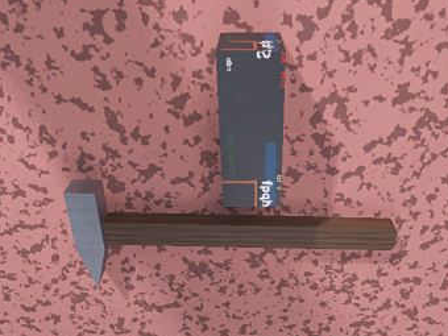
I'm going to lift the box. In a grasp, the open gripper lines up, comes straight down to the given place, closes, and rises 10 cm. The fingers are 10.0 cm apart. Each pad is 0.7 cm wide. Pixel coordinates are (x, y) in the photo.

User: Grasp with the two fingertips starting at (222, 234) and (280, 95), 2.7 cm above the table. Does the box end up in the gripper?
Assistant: No
